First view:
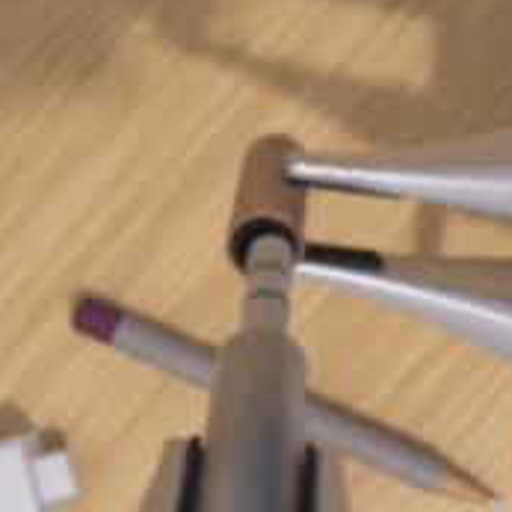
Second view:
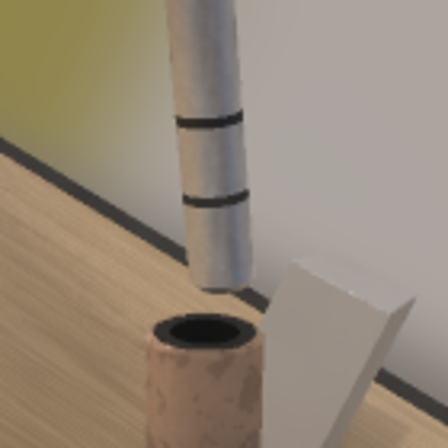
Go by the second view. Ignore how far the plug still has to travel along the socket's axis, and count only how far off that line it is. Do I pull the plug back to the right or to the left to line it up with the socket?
left
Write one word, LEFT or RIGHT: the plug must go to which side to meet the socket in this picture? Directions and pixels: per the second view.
LEFT
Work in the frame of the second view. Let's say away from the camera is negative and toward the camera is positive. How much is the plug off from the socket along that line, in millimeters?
+1.0 mm
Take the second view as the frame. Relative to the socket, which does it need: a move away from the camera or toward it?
away
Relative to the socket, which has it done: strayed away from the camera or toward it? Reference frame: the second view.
toward
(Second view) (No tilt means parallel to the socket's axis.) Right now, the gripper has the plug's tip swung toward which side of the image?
Right
